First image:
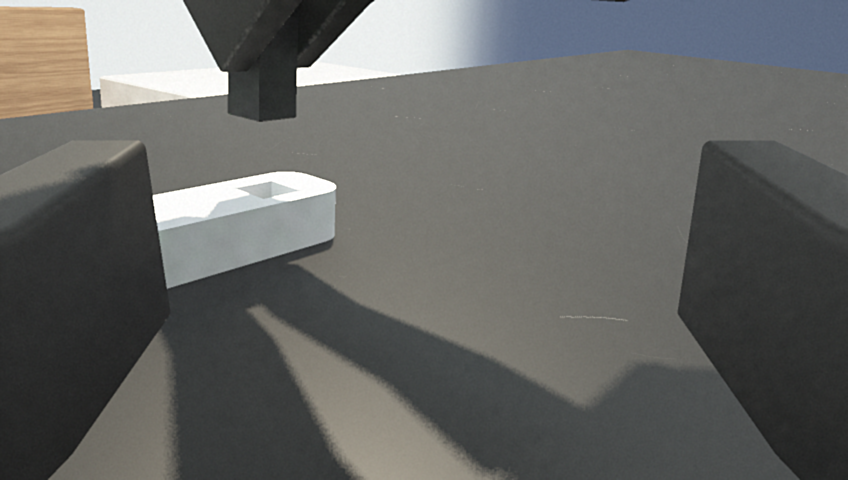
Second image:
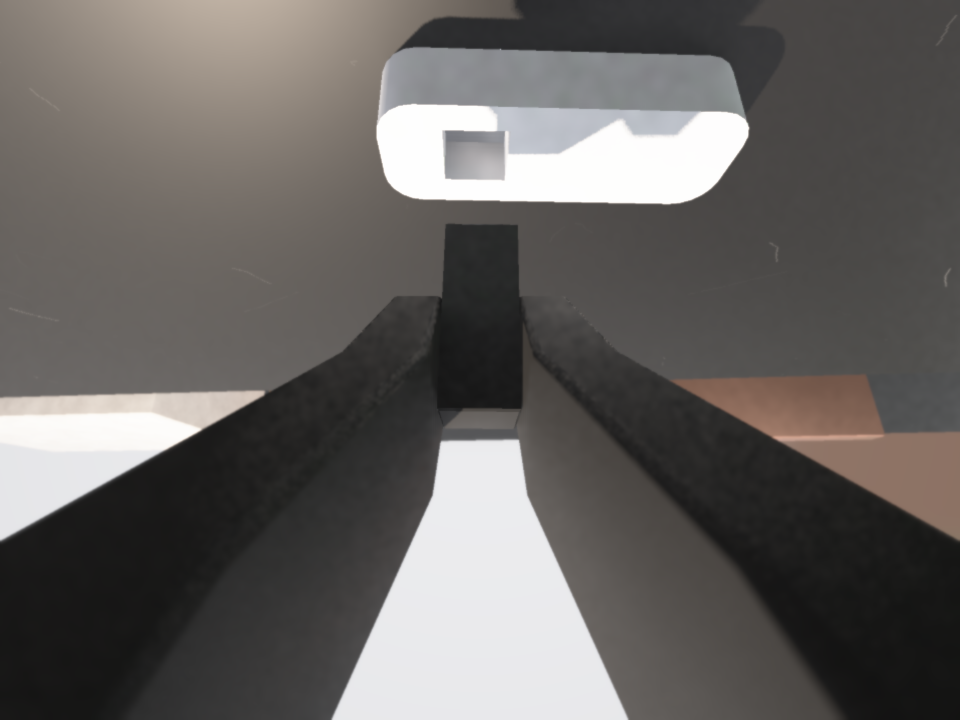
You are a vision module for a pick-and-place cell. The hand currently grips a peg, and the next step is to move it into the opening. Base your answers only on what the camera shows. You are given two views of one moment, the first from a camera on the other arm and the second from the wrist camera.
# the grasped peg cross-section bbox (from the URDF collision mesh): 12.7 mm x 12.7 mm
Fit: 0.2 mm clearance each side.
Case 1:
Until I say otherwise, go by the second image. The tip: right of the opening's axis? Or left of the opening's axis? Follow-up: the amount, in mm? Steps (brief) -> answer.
Tip at [481, 244], opening at [475, 157]
Gap along the axis ≈ 20.3 mm
Pushed straight in, it lands at [481, 159]
Its miss has a component of 5.5 px right
Scale that way ≈ 4.93 px/mm
Offset = 5.5 / 4.93 = 1.1 mm
Answer: 1.1 mm right

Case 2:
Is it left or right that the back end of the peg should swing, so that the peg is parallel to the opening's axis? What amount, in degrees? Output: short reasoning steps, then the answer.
Tip at [481, 244]
30 mm back along its center line: [479, 397]
If it were straight, that would be at [482, 397]
The difference has a component of 2.9 px left
At about 6.06 px/mm, that's 2.9 / 6.06 = 0.5 mm
Its back end leans asin(0.5 / 30) = 1° that way, so its tip points right
Answer: 1 degree right

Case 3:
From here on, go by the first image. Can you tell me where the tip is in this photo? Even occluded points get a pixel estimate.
[262, 116]

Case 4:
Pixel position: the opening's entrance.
[267, 189]

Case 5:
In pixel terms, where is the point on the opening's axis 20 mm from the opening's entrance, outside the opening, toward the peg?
[267, 117]

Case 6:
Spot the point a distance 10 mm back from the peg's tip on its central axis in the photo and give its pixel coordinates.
[262, 78]

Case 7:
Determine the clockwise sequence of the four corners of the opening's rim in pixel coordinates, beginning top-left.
[233, 188], [271, 180], [301, 190], [263, 199]

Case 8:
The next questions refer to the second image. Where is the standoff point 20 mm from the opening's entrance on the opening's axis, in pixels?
[475, 240]

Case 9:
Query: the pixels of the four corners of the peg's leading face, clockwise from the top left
[445, 222], [517, 223], [513, 263], [449, 262]

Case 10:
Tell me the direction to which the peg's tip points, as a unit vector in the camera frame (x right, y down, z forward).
[0.01, -0.93, 0.36]

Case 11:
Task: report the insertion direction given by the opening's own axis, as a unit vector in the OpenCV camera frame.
[0.00, -0.94, 0.35]

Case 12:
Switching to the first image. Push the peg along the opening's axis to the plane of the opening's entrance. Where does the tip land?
[262, 189]

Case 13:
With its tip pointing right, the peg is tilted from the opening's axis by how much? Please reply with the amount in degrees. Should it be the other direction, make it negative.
-1
